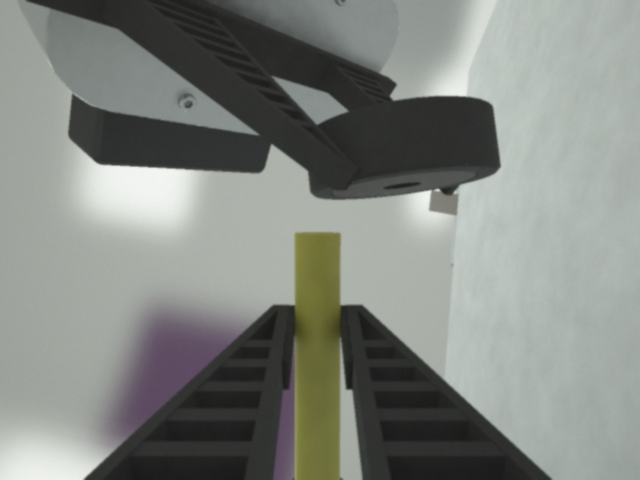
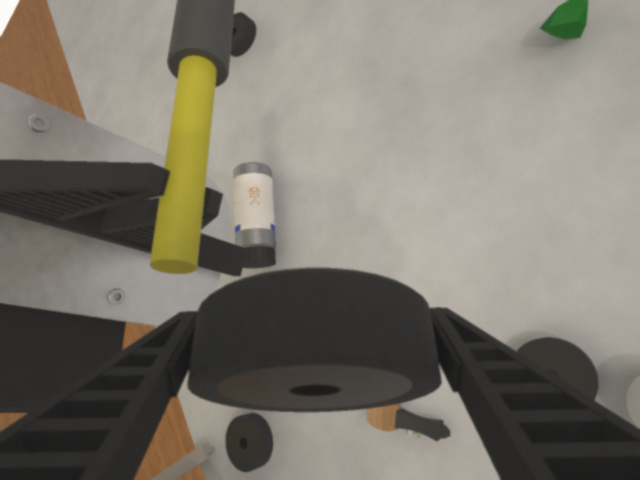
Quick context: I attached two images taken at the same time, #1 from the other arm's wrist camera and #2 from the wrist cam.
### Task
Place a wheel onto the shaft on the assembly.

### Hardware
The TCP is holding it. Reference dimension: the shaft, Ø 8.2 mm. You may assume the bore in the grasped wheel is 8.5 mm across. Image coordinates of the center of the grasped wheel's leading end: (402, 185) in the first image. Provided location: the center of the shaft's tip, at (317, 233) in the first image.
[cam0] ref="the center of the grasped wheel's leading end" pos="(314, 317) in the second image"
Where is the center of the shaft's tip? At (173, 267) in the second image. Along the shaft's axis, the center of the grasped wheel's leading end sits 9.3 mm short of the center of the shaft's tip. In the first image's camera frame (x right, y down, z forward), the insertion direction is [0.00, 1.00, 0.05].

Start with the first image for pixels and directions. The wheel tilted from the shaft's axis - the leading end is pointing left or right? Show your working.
Leading end at (402, 185)
10 mm back along its center line: (396, 140)
If it were straight, that would be at (402, 139)
The difference has a component of 5.5 px left
At about 4.65 px/mm, that's 5.5 / 4.65 = 1.2 mm
Its rear end leans asin(1.2 / 10) = 7° that way, so its leading end points right
=> right
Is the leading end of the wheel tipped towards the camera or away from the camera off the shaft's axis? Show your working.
If it were straight, the wheel would be seen about 93° from end-on
It's seen about 97° from end-on
Its rear end leans 97 - 93 = 4° away from the camera, so its leading end points towards the camera
=> towards
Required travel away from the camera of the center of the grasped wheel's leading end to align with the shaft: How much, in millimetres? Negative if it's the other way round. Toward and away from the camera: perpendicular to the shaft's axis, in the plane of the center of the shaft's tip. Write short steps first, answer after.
The first image: leading end at (402, 185), shaft at (317, 233)
The second image: leading end at (314, 317), shaft at (173, 267)
Let g be the gap along the axis, d the offset away from the first image's camera, and s the offset to the right in the first image
s ≈ 16.4 mm
In the first image it looks 10.3 mm out along the axis: 1.0 g + 0.06 d - 0.01 s = 10.3
In the second image it looks 24.7 mm across the axis (right is positive): 0.58 d + 0.82 s = 24.7
Solving: g = 9.3 mm, d = 19.4 mm
=> -19.4
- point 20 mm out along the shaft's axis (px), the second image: (159, 383)
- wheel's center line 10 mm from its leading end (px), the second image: (314, 375)
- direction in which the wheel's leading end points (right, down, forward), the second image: [-0.02, -0.84, 0.54]
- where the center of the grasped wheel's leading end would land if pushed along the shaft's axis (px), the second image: (313, 267)
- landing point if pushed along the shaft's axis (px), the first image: (401, 228)
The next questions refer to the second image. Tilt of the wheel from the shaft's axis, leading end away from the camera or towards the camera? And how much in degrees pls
8° away
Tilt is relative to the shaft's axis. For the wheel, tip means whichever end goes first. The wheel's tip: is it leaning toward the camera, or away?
away
